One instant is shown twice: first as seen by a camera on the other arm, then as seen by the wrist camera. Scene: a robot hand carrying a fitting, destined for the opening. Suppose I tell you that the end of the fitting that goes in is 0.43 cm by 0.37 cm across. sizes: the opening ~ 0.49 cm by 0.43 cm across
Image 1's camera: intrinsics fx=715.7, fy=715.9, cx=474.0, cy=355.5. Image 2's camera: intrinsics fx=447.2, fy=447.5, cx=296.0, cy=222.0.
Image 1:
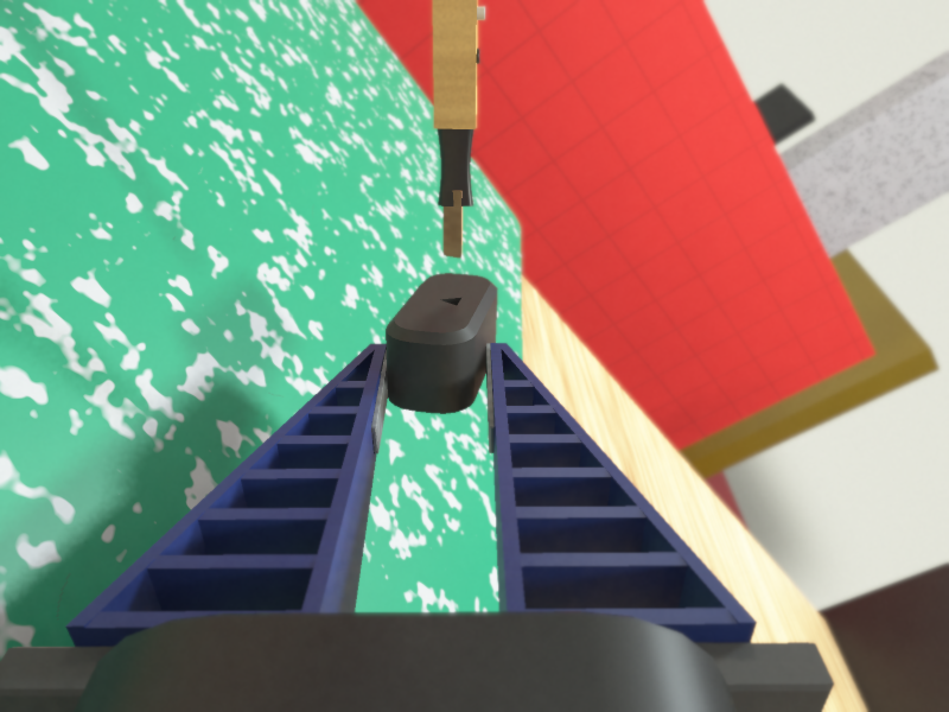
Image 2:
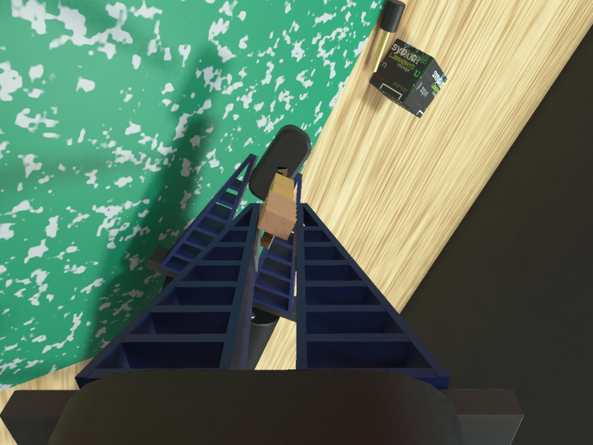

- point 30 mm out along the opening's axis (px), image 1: (454, 149)
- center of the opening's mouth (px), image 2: (281, 170)
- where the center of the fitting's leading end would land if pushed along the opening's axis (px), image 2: (283, 167)
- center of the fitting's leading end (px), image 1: (455, 255)

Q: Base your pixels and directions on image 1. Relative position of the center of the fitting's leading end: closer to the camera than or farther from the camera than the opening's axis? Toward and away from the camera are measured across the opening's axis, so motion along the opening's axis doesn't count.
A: farther

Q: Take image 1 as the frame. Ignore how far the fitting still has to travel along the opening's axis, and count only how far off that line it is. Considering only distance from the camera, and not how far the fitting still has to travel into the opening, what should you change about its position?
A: Move it closer to the camera

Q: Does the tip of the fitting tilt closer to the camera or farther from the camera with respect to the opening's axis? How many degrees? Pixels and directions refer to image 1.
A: closer, 3 degrees

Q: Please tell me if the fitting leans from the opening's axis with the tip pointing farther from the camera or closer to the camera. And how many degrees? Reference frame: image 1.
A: closer, 3 degrees
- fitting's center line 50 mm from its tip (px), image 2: (279, 200)
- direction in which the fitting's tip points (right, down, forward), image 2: [0.00, -0.30, 0.95]
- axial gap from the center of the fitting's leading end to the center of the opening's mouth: 9.0 mm
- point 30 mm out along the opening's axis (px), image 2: (279, 187)
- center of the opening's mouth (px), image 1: (452, 300)
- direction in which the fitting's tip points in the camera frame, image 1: [-0.01, 0.93, 0.38]
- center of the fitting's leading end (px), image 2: (283, 171)
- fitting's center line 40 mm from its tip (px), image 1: (455, 36)
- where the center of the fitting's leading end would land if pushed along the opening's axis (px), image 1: (455, 298)

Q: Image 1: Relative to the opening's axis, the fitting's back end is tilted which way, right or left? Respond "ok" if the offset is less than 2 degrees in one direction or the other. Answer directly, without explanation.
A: ok

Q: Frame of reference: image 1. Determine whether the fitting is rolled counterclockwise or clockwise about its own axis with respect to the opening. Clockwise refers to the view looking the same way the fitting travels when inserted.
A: counterclockwise
